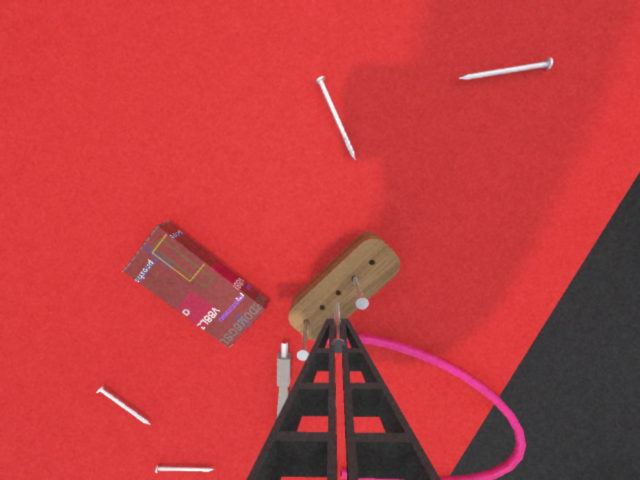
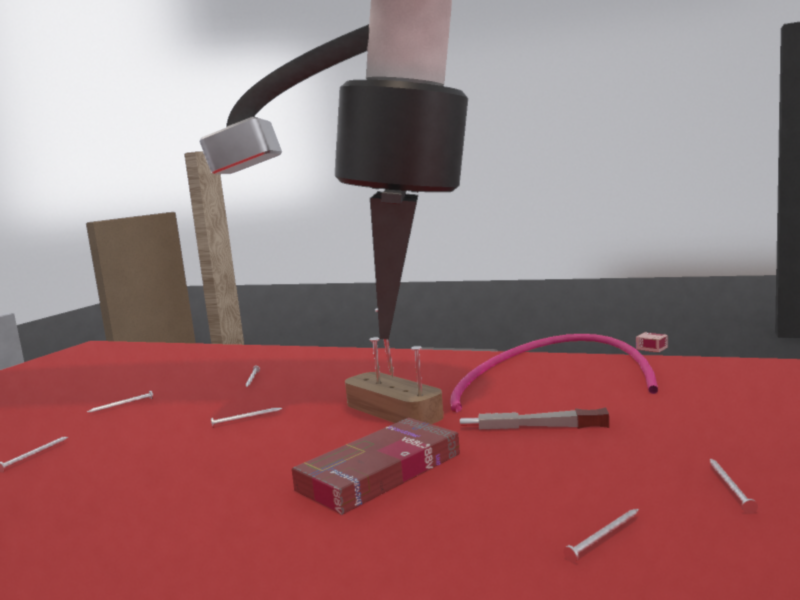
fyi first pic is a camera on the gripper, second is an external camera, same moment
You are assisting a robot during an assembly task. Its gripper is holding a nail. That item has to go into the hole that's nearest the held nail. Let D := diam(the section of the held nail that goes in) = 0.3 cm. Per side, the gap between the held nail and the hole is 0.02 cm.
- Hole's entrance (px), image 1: (338, 293)
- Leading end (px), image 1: (336, 300)
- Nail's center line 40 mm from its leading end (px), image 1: (337, 335)
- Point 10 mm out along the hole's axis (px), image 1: (339, 301)
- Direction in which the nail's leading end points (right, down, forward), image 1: [0.05, -0.18, 0.98]
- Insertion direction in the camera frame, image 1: [0.01, -0.26, 0.97]
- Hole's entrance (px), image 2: (392, 386)
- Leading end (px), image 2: (392, 377)
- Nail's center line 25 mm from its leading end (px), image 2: (386, 342)
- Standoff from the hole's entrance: 7.0 mm
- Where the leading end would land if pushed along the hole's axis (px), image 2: (393, 387)
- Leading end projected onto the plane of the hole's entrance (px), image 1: (336, 295)
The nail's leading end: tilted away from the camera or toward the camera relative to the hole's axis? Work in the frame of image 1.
Away
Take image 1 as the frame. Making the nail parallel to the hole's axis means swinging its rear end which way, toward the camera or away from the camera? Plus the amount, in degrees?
Away, 5°
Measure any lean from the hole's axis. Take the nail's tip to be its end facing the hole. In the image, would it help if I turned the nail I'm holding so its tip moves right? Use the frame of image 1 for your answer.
No
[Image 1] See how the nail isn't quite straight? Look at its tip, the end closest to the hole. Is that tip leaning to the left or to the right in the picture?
Right
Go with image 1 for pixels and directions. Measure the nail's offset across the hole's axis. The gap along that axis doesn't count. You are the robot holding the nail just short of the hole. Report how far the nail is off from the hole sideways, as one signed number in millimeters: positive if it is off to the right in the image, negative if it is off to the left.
-1.4 mm
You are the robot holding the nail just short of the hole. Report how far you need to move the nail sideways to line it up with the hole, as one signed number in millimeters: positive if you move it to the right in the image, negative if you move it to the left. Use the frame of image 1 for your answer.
+1.4 mm
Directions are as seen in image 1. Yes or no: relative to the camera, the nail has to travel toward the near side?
Yes
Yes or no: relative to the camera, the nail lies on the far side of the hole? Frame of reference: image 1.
Yes
